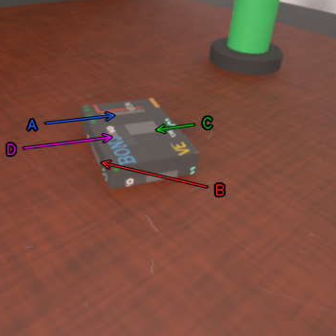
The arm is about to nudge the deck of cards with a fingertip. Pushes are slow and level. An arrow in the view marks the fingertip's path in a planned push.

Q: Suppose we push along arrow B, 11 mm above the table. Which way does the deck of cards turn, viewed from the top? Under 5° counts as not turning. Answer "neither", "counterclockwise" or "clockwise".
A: clockwise
